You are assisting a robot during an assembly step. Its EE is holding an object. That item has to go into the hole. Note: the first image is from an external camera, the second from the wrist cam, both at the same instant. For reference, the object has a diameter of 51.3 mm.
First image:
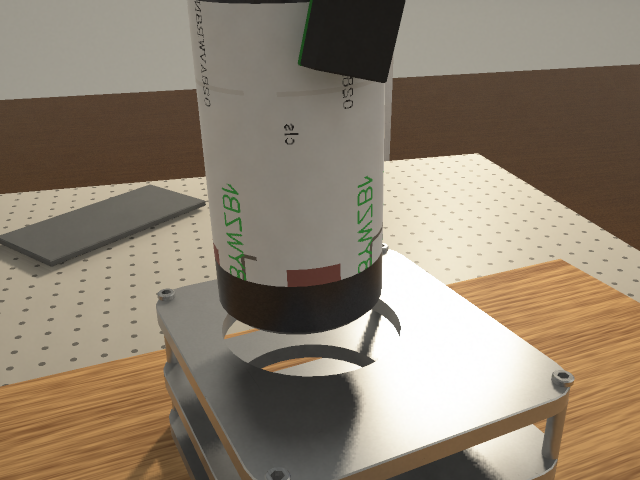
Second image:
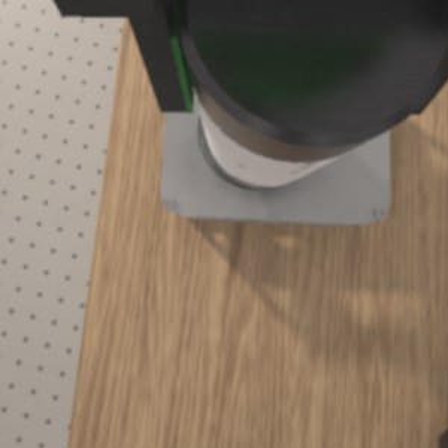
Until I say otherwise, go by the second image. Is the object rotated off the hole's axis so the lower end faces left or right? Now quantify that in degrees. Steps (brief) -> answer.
Lower end at (263, 133)
50 mm back along its center line: (276, 103)
If it were straight, that would be at (273, 97)
The difference has a component of 3.0 px right
At about 2.99 px/mm, that's 3.0 / 2.99 = 1.0 mm
Its back end leans asin(1.0 / 50) = 1° that way, so its lower end points left
Answer: 1° left
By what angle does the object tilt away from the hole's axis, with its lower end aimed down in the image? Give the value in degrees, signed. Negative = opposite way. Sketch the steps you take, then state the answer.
Lower end at (263, 133)
50 mm back along its center line: (276, 103)
If it were straight, that would be at (273, 97)
The difference has a component of 5.4 px down in the image
At about 2.89 px/mm, that's 5.4 / 2.89 = 1.9 mm
Its back end leans asin(1.9 / 50) = 2° that way, so its lower end points up in the image
Answer: -2
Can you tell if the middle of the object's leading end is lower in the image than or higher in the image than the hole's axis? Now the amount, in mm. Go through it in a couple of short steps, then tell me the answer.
Lower end at (263, 133), hole at (256, 130)
Gap along the axis ≈ 14.2 mm
Pushed straight in, it lands at (261, 140)
Its miss has a component of 9.8 px down in the image
Scale that way ≈ 1.98 px/mm
Offset = 9.8 / 1.98 = 4.9 mm
Answer: 4.9 mm lower
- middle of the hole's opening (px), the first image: (311, 324)
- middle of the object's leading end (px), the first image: (300, 292)
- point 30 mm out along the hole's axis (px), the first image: (310, 241)
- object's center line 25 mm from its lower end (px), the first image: (297, 220)
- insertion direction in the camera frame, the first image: [0.01, 0.91, 0.41]
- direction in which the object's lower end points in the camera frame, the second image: [-0.03, 0.09, 1.00]
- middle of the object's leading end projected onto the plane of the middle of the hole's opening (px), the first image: (301, 331)
